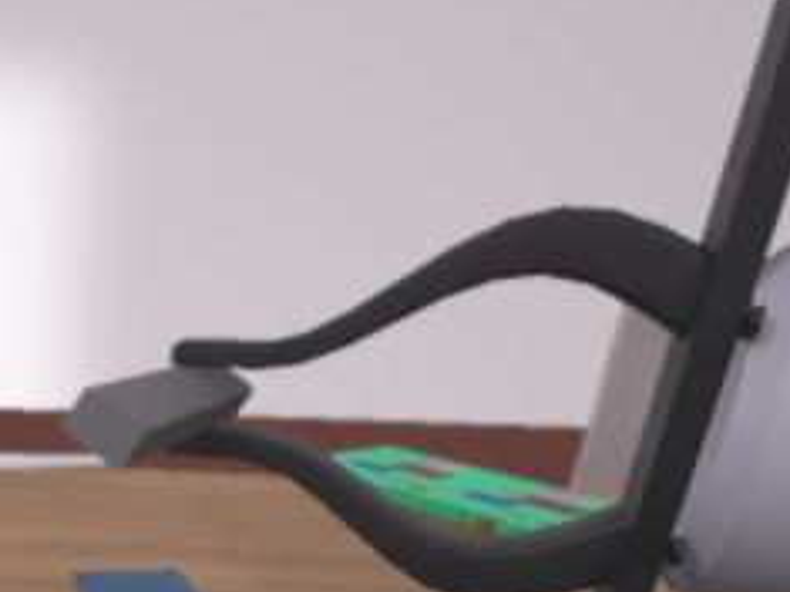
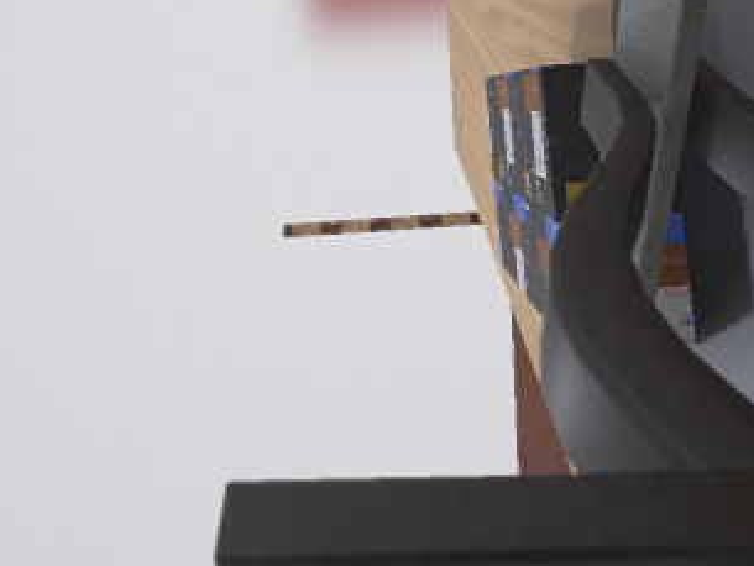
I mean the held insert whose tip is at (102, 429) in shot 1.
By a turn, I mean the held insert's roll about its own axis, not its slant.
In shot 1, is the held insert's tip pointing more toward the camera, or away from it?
Toward
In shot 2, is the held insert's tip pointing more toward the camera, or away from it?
Away
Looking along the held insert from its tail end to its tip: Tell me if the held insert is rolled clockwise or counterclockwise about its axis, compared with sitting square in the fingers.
Counterclockwise
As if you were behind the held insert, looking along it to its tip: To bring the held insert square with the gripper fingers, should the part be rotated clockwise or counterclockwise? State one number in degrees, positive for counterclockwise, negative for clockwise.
-31.3
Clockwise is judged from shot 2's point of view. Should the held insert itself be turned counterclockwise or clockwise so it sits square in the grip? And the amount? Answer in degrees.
Clockwise, 31.3°
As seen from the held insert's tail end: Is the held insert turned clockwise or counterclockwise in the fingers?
Counterclockwise
